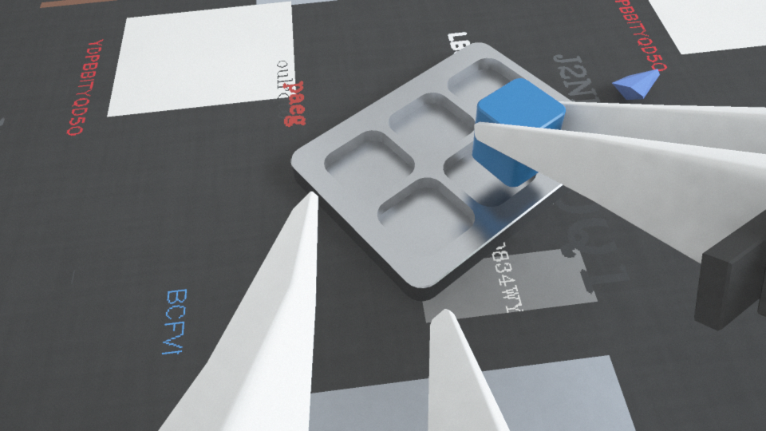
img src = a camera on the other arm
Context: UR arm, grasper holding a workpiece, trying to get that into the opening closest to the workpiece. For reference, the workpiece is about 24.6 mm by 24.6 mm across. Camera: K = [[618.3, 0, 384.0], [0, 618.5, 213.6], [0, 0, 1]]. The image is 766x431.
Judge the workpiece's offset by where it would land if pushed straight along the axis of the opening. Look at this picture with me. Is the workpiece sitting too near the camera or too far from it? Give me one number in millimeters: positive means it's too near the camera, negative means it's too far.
+1.3 mm
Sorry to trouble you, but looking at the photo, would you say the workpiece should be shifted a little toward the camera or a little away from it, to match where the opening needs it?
away
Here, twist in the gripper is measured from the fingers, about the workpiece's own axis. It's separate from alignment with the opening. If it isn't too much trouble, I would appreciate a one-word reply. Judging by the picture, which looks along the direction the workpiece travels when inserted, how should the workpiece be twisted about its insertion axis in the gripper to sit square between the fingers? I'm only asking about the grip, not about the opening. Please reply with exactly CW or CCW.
CW
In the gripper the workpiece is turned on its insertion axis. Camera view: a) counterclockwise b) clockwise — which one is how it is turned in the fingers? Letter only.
a
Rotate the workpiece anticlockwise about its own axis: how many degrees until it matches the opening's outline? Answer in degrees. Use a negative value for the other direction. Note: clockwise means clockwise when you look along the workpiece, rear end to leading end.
2
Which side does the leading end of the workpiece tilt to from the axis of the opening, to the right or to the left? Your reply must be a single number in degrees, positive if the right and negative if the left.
1
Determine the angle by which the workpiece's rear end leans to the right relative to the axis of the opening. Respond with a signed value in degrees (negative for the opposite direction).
-1
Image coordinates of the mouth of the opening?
(489, 169)
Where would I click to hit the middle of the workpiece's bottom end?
(512, 157)
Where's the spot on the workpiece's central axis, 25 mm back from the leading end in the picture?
(520, 110)
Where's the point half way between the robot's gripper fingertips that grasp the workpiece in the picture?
(503, 119)
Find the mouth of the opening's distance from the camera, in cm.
25.8 cm
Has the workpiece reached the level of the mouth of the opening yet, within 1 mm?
no
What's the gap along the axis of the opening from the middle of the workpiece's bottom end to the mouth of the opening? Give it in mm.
11.0 mm
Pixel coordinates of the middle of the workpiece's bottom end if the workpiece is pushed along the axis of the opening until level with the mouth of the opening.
(508, 175)
